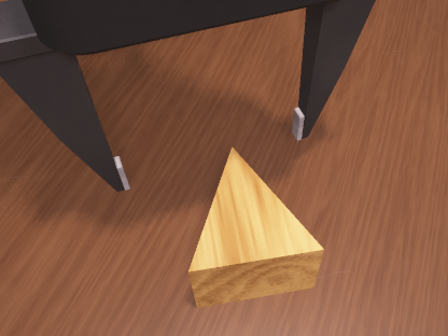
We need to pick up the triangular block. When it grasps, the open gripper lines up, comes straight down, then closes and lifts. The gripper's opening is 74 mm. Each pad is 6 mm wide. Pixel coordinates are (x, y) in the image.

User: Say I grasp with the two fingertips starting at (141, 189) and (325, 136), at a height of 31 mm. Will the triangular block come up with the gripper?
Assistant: No
